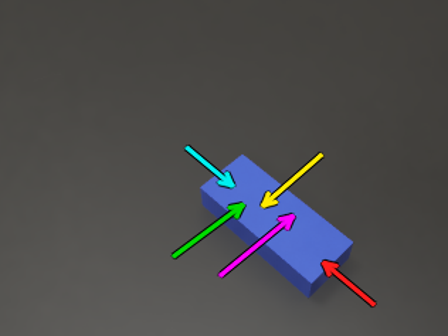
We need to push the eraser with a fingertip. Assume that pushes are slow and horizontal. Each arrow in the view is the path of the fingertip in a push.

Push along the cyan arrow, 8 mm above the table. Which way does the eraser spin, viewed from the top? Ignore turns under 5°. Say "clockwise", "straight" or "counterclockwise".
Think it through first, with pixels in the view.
The push goes from (187, 148) to (232, 185).
In the view, it goes mostly right.
The center of mass is at (273, 222).
The push's line passes through the center of mass.
Pushing right, through the center of mass, slides it with almost no turn.
Answer: straight
